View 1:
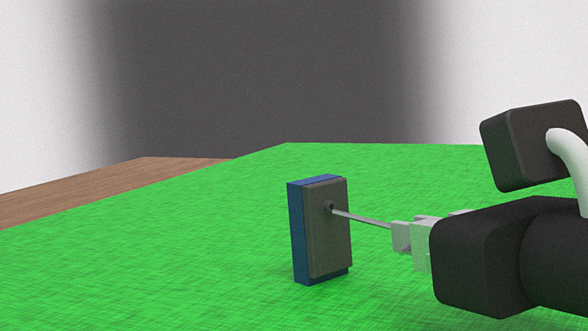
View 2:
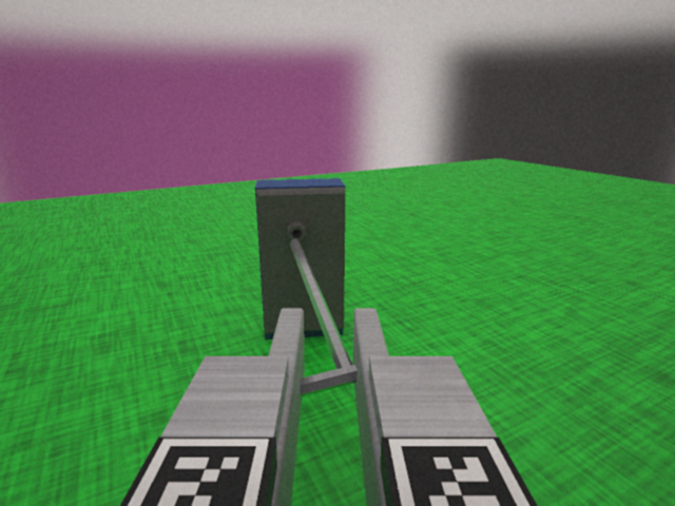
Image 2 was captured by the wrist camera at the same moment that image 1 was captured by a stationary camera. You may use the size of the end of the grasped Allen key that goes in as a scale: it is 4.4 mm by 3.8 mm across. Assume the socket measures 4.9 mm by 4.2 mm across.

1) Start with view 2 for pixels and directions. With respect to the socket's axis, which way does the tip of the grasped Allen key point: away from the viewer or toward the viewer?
toward
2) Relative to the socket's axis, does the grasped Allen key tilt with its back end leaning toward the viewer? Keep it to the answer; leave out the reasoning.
no
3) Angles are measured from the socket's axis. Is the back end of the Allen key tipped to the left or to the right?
right
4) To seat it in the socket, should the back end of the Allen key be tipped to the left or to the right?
left
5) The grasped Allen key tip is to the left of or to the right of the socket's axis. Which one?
left
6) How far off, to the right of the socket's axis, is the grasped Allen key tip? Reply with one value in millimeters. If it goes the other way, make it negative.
-1
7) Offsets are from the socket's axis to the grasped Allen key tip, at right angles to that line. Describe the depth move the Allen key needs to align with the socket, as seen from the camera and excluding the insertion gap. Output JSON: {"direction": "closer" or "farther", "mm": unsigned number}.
{"direction": "closer", "mm": 3}
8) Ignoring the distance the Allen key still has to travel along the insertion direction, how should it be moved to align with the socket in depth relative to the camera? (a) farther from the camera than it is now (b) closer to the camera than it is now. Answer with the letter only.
b
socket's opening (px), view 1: x=331, y=206
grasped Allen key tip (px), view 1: x=333, y=211
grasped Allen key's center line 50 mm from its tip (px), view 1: x=386, y=225
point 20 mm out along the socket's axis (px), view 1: x=349, y=210
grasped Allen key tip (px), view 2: x=294, y=242
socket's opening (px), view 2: x=296, y=233
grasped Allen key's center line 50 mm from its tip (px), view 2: x=319, y=304
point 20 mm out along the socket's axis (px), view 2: x=298, y=249
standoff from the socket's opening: 3 mm
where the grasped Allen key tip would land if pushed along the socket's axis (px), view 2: x=294, y=240
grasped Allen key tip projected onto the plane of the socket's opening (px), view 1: x=330, y=211
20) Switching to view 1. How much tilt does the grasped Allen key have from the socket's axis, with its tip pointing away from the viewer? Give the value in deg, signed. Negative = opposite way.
-9
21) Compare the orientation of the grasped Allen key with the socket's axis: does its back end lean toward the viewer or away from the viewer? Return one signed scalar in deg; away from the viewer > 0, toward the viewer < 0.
9
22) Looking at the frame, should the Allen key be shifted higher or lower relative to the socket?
Higher
